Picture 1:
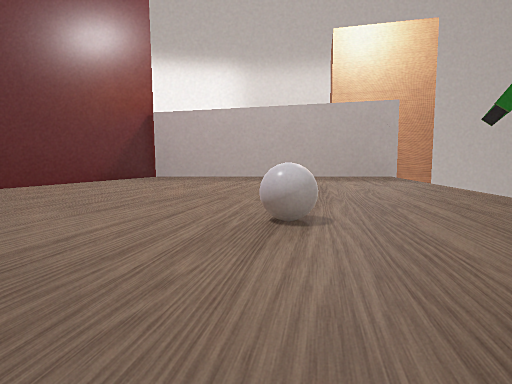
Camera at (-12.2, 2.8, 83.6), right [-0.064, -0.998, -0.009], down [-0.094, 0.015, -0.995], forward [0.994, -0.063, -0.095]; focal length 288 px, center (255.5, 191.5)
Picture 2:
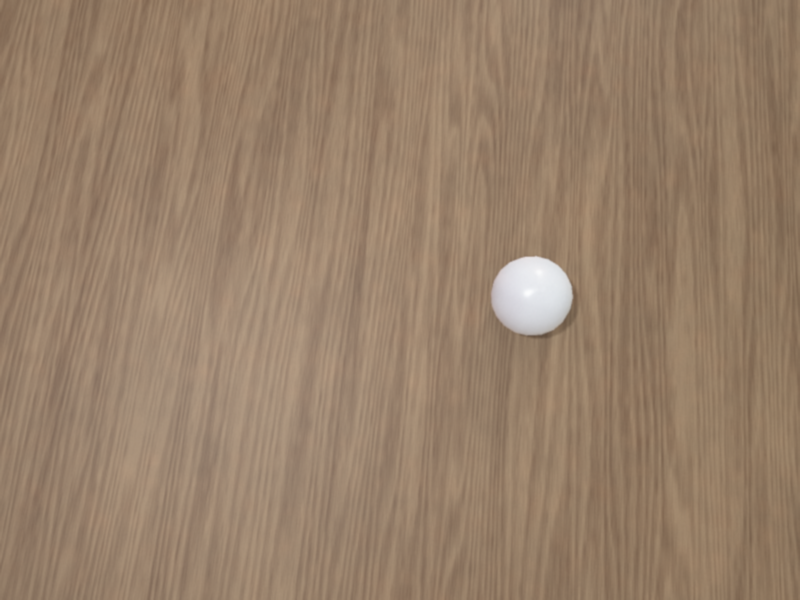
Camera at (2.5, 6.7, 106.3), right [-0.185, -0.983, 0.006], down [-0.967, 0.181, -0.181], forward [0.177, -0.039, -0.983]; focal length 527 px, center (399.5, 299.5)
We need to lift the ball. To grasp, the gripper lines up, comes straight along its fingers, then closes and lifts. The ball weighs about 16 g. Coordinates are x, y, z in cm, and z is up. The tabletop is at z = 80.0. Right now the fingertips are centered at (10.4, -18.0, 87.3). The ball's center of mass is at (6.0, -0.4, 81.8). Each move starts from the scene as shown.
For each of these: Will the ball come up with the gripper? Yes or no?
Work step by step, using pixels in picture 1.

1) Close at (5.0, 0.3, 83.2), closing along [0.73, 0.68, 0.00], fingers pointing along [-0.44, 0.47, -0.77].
Open fingertips: (233, 170) and (343, 172)
Their height above the table: 3.2 cm
Way in: clear.
The fingers overlap it by 1.1 cm from their tips.
They meet a corner or a slope.
That's too steep for friction to hold.
Answer: No

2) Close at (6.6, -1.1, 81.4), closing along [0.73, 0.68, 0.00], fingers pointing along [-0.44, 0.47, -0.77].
Open fingertips: (252, 194) and (356, 203)
Their height above the table: 1.4 cm
Way in: clear.
The fingers overlap it by 1.6 cm from their tips.
Width at the pads: 3.4 cm
Once gripped, the pads press on it about 20° from head-on.
Weight: about 16 g
Center of mass: (288, 191)
The pads can hold that.
Answer: Yes

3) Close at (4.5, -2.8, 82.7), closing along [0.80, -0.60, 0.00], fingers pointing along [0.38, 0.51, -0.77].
Open fingertips: (303, 183) and (350, 176)
Their height above the table: 2.7 cm
Way in: clear.
Between the pads: nothing. They close 0.8 cm short of it.
Answer: No

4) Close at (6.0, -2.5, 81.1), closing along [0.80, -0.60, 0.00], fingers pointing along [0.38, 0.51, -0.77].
Open fingertips: (291, 212) and (339, 197)
Their height above the table: 1.1 cm
Way in: clear.
The fingers overlap it by 0.9 cm from their tips.
They only catch its edge, so the first finger pushes it aside.
Answer: No
